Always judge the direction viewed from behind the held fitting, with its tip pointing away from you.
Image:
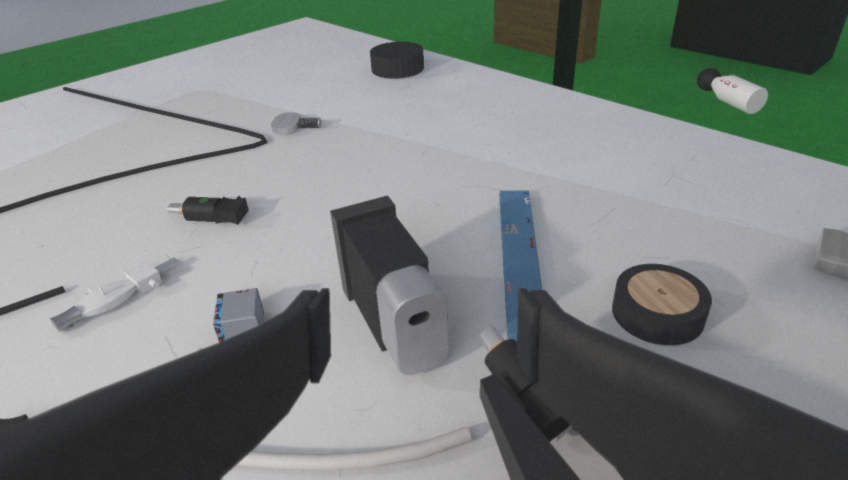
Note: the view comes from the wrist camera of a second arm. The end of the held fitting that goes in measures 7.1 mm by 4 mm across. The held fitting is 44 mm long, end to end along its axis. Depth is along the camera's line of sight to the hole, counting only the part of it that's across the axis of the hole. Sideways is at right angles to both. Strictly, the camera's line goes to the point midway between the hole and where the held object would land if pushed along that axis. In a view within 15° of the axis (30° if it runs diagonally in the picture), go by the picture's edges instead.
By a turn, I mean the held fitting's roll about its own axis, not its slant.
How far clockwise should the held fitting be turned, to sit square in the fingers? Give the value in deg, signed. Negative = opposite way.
31
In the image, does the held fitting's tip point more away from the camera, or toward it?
Away
